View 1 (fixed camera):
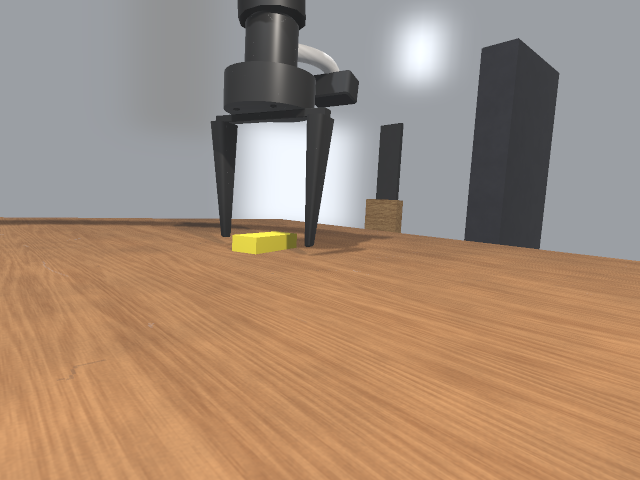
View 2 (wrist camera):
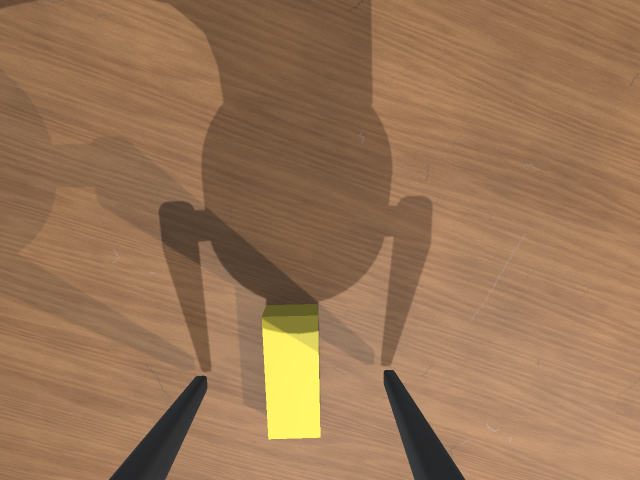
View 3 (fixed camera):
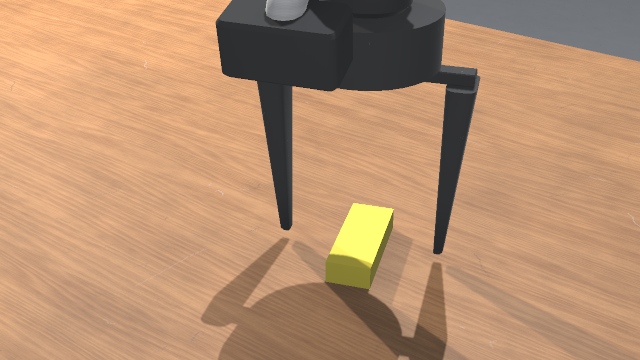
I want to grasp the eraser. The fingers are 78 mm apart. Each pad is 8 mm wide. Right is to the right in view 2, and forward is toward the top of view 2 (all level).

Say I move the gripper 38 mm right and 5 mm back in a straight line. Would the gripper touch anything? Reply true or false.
true
